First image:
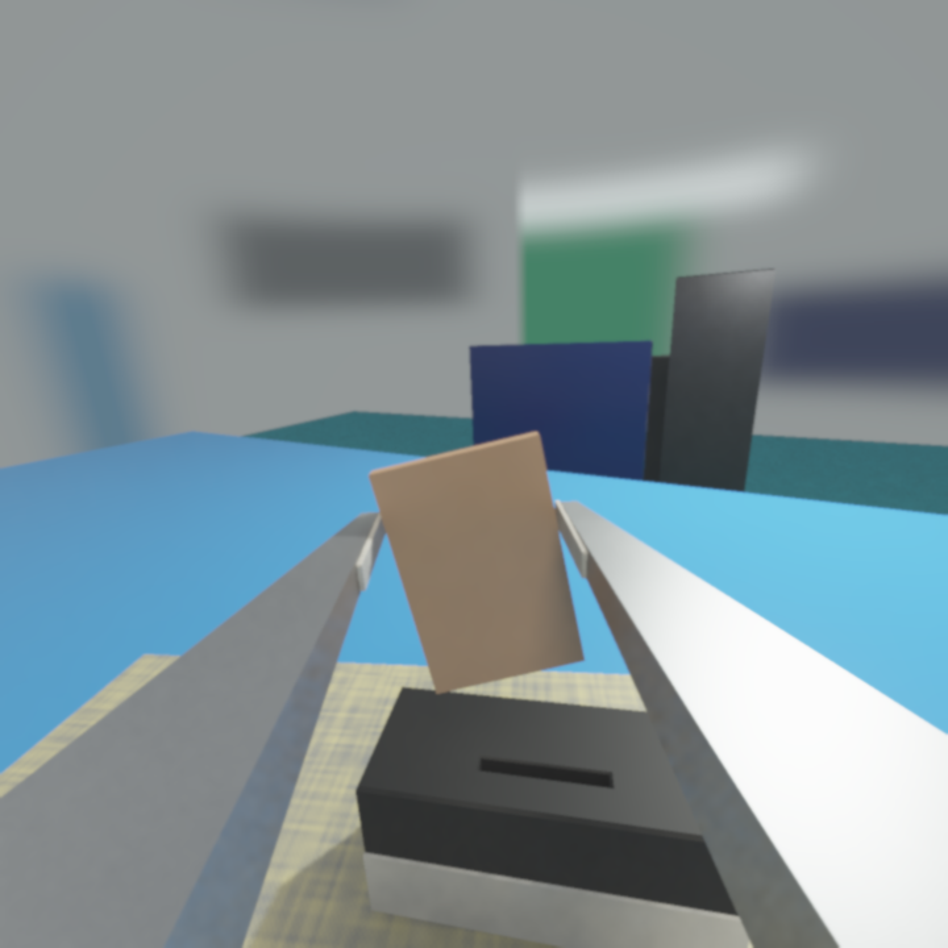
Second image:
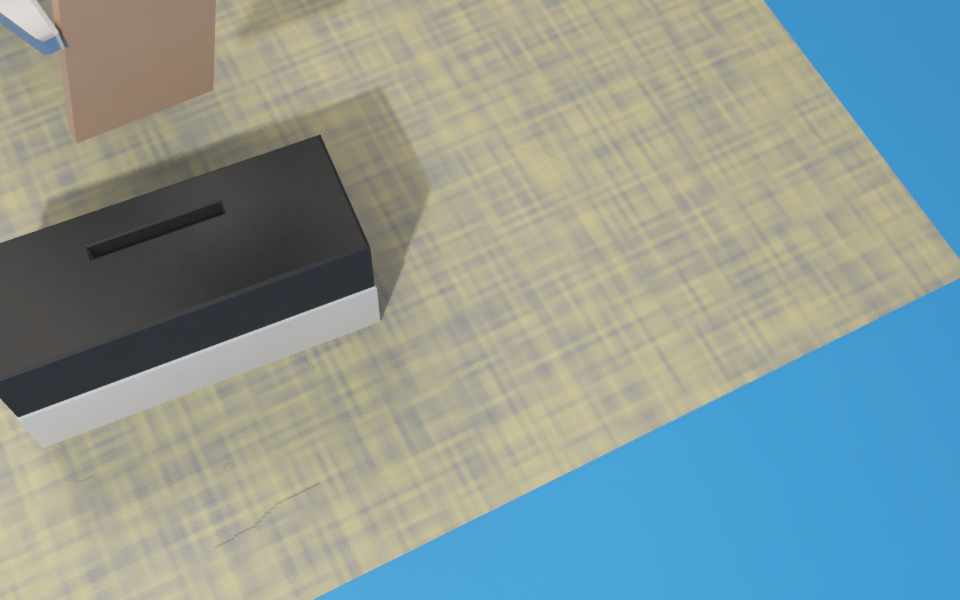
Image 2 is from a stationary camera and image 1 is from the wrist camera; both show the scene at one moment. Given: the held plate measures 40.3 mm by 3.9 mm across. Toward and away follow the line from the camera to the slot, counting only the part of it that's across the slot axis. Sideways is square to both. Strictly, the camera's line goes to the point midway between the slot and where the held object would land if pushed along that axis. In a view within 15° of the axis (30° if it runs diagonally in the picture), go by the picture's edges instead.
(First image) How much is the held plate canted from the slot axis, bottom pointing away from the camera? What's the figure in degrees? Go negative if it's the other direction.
0
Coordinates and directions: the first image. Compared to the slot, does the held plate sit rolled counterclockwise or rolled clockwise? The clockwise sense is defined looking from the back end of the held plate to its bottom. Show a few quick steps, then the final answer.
Across its bottom, its midline runs from (437, 689) to (583, 656)
Matched to the slot, that would run from (439, 678) to (585, 667)
So it's rolled about 12° counterclockwise
Final answer: Counterclockwise
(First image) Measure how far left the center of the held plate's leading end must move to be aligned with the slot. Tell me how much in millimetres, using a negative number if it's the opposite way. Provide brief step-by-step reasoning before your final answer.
Bottom at (509, 673), slot at (543, 771)
Gap along the axis ≈ 44.2 mm
Pushed straight in, it lands at (512, 796)
Its miss has a component of 31.4 px left
Scale that way ≈ 3.31 px/mm
Offset = 31.4 / 3.31 = 9.5 mm
Final answer: -9.5
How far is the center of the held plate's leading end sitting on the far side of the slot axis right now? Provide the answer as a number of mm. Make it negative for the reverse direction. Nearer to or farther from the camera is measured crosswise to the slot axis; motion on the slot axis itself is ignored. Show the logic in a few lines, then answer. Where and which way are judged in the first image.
The first image: bottom at (509, 673), slot at (543, 771)
The second image: bottom at (143, 111), slot at (156, 229)
Let g be the gap along the axis, d the offset away from the first image's camera, and s the offset to the right in the first image
s ≈ -9.5 mm
In the first image it looks 21.3 mm out along the axis: 0.64 g + 0.77 d + 0.03 s = 21.3
In the second image it looks 30.5 mm out along the axis: 0.52 g - 0.85 d - 0.02 s = 30.5
Solving: g = 44.1 mm, d = -8.7 mm
Final answer: -8.7
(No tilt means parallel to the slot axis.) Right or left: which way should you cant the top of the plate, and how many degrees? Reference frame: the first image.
Right, 11 degrees
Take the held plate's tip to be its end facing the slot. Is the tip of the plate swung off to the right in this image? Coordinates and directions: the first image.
Yes.
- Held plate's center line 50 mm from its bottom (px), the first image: (465, 501)
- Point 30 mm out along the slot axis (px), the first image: (544, 693)
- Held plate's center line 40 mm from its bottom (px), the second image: (138, 7)
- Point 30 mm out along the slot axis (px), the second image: (133, 177)
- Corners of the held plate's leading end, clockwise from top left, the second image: (69, 133), (206, 80), (213, 90), (76, 144)
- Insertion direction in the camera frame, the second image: [-0.03, 0.43, 0.90]
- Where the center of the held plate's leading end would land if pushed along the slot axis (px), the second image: (175, 194)
